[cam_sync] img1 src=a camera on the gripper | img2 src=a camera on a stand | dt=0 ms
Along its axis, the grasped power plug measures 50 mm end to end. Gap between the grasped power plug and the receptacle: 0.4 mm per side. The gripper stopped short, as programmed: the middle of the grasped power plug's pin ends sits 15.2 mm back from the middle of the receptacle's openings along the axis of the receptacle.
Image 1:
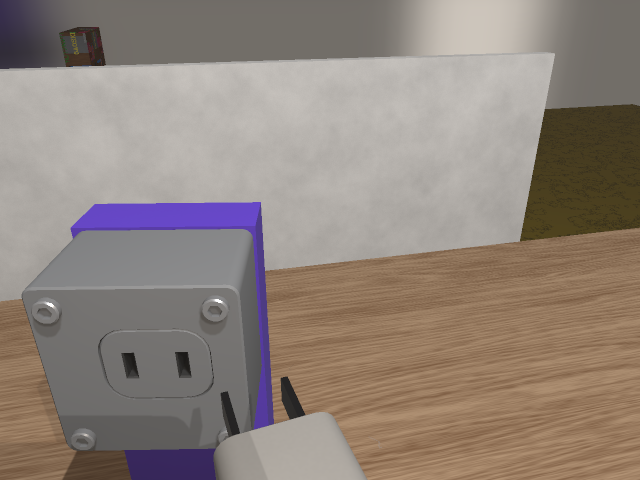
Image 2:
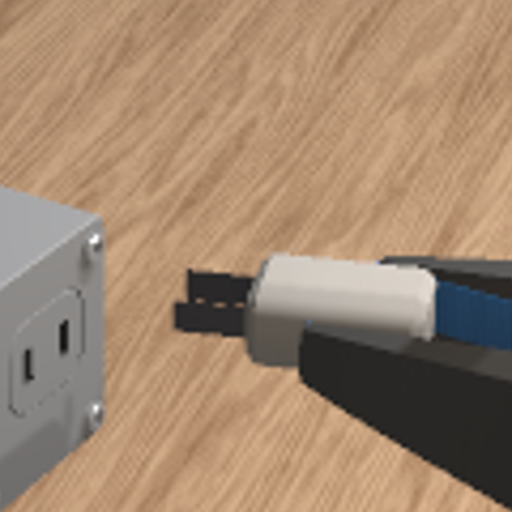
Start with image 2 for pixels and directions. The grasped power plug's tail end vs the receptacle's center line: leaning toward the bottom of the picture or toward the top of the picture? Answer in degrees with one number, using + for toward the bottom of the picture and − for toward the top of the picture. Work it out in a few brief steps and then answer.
Tip at [179, 299]
50 mm back along its center line: [427, 325]
If it were straight, that would be at [401, 368]
The difference has a component of 50.9 px toward the top of the picture
At about 5.13 px/mm, that's 50.9 / 5.13 = 9.9 mm
Its tail end leans asin(9.9 / 50) = 11° that way, so its tip points toward the bottom of the picture
Final answer: -11
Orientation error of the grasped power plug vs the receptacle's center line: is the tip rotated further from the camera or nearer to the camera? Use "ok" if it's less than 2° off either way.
Nearer
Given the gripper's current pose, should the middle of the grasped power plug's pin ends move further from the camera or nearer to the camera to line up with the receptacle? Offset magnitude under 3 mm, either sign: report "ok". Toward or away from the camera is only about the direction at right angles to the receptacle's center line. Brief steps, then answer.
Image 2: tip at [179, 299], receptacle at [46, 352]
Image 1: tip at [255, 394], receptacle at [156, 365]
Let g be the gap along the axis, d the offset away from image 2's camera, and s the offset downward in image 2
s ≈ -18.1 mm
In image 2 it looks 22.0 mm out along the axis: 0.87 g + 0.48 d + 0.01 s = 22.0
In image 1 it looks 21.0 mm across the axis (right is positive): 0.99 d - 0.17 s = 21.0
Solving: g = 15.5 mm, d = 18.1 mm
Final answer: Nearer
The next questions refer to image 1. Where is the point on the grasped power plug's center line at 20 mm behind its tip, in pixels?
[282, 469]
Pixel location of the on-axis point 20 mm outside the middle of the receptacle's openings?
[130, 430]
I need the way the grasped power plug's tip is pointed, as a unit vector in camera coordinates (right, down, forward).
[-0.35, -0.40, 0.85]
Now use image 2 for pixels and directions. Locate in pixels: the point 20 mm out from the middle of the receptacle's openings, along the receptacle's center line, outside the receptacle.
[132, 380]
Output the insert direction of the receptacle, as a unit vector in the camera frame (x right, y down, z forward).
[-0.86, -0.26, 0.44]
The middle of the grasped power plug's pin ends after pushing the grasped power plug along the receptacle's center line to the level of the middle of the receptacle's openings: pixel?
[115, 279]
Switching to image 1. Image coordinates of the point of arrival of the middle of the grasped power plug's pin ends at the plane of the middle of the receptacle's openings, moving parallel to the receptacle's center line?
[261, 349]
